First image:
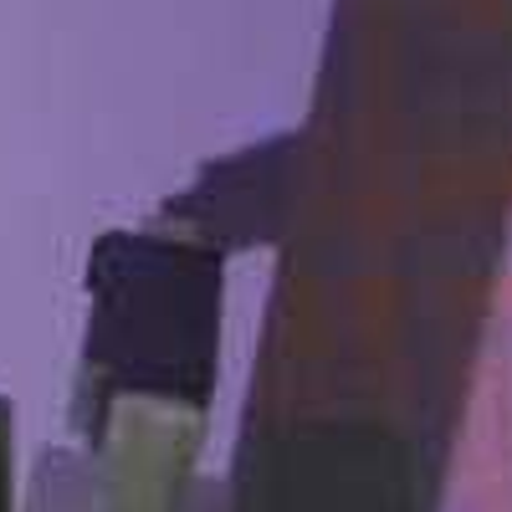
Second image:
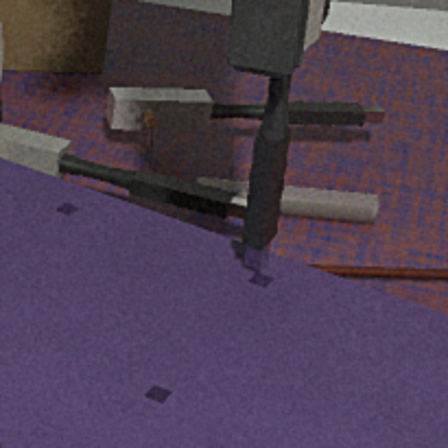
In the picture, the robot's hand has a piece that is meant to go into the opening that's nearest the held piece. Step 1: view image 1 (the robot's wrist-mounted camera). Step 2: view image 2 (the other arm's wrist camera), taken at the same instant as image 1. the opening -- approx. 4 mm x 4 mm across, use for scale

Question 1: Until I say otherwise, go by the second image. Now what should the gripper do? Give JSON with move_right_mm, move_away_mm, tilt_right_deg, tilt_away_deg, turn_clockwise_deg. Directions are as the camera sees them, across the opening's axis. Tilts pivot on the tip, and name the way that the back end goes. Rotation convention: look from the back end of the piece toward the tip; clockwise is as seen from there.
{"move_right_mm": 1.4, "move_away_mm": -3.4, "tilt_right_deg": 0, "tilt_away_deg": 0, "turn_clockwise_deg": 0}

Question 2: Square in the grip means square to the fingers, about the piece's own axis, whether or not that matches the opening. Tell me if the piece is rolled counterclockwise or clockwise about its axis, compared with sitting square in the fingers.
Clockwise
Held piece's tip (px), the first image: (164, 244)
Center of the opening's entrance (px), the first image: (118, 268)
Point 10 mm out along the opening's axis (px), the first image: (109, 314)
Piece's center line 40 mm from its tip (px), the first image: (132, 462)
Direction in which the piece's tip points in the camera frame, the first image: [0.01, -0.28, 0.96]
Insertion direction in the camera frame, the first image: [0.01, -0.28, 0.96]
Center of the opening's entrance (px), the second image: (261, 279)
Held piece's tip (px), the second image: (256, 263)
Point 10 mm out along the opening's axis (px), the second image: (266, 241)
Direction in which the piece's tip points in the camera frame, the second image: [0.07, 0.78, 0.62]
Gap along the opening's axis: 1.5 mm
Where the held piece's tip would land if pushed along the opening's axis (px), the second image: (255, 269)
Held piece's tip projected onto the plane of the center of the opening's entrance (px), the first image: (165, 238)

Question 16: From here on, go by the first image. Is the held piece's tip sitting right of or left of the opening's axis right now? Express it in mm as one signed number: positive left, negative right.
-2.6

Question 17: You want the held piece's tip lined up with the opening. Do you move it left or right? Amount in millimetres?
Left, 2.6 mm
